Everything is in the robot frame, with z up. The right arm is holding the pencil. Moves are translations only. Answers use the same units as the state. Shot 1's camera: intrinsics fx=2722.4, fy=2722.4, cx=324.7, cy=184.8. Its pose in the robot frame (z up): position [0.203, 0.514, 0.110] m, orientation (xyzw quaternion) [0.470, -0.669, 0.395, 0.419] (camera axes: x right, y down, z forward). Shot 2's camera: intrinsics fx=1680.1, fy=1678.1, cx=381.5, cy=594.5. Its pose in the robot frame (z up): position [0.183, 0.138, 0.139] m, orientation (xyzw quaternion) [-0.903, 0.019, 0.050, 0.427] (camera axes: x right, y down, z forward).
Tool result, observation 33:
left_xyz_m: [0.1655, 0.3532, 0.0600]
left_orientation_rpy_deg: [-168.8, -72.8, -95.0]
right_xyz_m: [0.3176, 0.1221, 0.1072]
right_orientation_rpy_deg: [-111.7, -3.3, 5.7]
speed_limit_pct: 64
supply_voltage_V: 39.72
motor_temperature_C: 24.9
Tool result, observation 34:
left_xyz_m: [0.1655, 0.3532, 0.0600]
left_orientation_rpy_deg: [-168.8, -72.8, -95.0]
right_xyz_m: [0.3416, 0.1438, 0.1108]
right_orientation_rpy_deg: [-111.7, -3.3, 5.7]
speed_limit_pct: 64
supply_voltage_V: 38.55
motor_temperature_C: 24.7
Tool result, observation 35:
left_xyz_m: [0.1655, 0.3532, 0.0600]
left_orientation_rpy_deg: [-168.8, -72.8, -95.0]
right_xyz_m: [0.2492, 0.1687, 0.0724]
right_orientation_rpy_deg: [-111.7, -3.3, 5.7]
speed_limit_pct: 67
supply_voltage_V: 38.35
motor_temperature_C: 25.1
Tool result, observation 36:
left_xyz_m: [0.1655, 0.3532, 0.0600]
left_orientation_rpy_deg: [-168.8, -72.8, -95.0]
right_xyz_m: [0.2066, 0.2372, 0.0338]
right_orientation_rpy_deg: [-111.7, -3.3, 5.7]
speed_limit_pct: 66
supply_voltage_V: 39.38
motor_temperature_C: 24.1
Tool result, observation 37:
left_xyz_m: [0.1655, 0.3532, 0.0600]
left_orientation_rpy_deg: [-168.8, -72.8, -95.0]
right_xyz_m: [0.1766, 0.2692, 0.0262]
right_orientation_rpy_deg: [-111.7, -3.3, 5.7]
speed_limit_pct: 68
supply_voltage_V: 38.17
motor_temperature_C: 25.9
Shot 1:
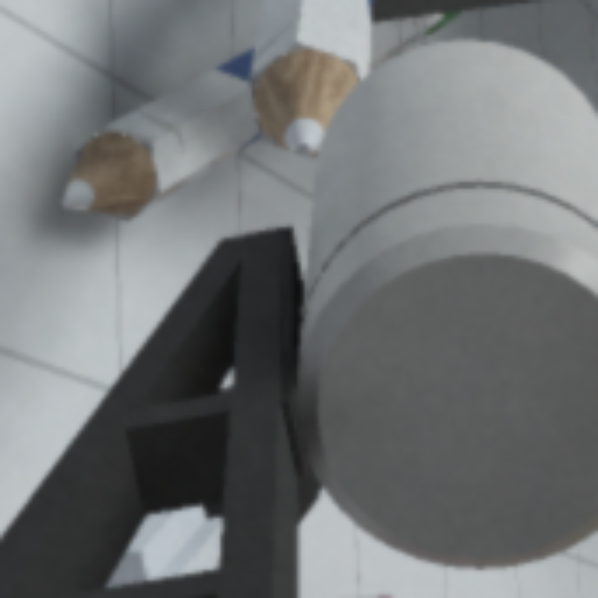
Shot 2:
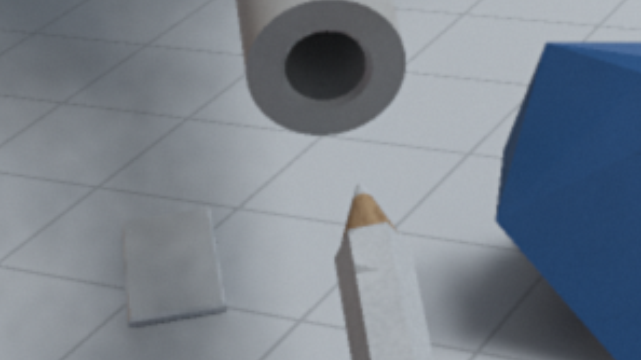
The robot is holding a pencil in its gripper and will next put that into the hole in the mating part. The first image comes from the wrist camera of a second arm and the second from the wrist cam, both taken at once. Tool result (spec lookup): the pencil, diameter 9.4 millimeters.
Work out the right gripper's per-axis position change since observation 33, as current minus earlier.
[-0.1410, 0.1471, -0.0810]
